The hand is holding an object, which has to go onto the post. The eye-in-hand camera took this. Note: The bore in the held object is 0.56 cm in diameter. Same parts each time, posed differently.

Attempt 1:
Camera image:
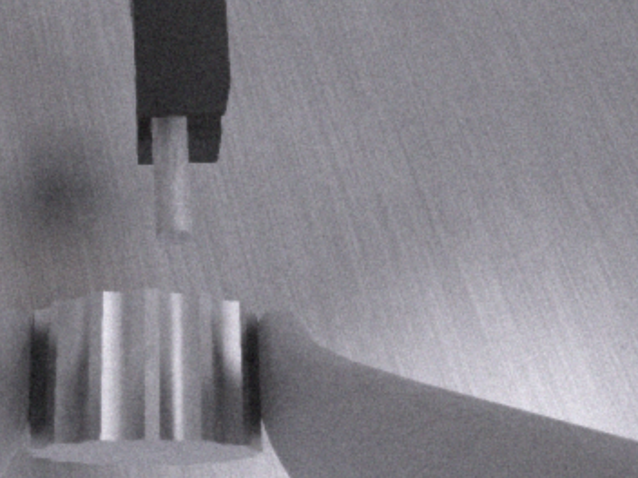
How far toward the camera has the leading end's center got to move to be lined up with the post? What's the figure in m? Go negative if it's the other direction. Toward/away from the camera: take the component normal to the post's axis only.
-0.0005

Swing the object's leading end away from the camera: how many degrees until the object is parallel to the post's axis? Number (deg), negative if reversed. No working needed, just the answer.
1.9
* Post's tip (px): [174, 237]
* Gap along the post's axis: 0.0124 m

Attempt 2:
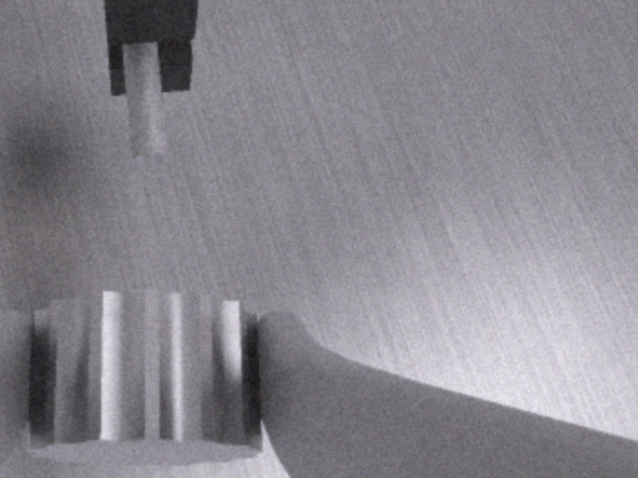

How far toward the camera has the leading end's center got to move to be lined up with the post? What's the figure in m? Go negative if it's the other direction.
0.0010
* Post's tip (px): [150, 160]
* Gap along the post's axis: 0.0236 m
